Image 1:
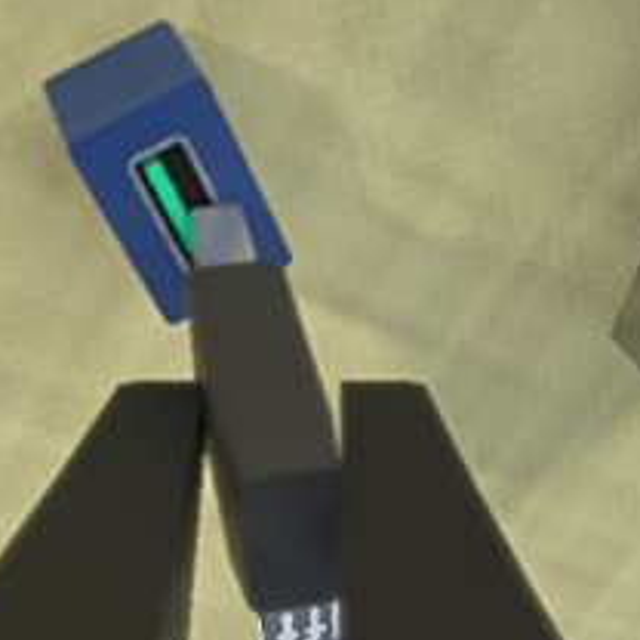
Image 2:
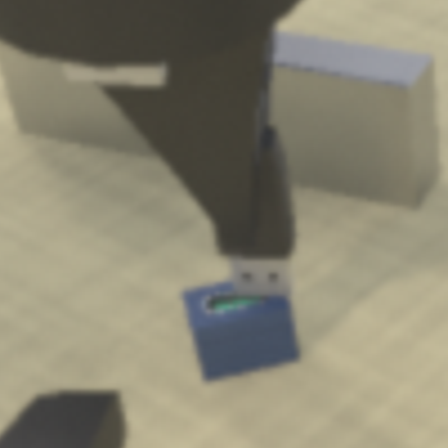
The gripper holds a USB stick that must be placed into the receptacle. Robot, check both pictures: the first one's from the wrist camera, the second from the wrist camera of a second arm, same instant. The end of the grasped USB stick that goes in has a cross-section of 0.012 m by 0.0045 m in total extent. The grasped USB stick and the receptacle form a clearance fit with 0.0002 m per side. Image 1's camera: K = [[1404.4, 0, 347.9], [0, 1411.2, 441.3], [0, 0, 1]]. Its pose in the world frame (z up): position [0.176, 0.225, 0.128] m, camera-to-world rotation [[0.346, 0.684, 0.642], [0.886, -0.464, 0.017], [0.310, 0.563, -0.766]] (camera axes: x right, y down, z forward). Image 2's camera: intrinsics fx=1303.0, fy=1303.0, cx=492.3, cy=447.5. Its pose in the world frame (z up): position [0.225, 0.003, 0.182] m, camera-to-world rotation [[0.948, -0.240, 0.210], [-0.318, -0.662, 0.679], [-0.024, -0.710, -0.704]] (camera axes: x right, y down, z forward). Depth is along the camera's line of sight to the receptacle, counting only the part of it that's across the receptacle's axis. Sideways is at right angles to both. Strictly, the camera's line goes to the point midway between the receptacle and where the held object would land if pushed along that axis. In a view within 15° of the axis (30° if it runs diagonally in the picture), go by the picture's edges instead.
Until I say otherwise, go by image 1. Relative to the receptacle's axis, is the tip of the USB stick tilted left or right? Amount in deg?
Right, 6 deg
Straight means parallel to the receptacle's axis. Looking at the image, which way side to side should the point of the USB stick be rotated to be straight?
Left
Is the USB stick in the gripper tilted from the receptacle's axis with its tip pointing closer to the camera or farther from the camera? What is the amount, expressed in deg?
0 deg
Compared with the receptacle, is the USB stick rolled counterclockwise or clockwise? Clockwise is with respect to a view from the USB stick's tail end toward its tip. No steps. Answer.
Clockwise
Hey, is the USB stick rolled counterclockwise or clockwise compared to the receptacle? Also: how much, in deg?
Clockwise, 21 deg
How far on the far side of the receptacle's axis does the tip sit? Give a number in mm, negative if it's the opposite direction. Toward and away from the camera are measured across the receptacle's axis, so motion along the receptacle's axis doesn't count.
6.3
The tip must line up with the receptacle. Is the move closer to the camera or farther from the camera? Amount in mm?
Closer, 6.3 mm
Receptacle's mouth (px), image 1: (185, 207)
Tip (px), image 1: (219, 262)
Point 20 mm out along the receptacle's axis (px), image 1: (241, 317)
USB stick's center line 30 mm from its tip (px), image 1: (272, 465)
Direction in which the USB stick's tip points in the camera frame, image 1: [-0.21, -0.61, 0.76]
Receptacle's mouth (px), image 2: (236, 298)
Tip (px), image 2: (265, 289)
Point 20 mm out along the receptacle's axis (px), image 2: (219, 218)
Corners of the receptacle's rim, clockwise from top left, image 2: (204, 298), (263, 285), (268, 299), (208, 312)
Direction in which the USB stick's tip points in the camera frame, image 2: [-0.01, 0.63, 0.78]
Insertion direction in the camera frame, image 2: [0.02, 0.71, 0.70]
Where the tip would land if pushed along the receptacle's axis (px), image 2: (265, 291)
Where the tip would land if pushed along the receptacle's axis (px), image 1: (217, 260)
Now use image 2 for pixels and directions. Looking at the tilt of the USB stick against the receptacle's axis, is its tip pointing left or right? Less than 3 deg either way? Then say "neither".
neither
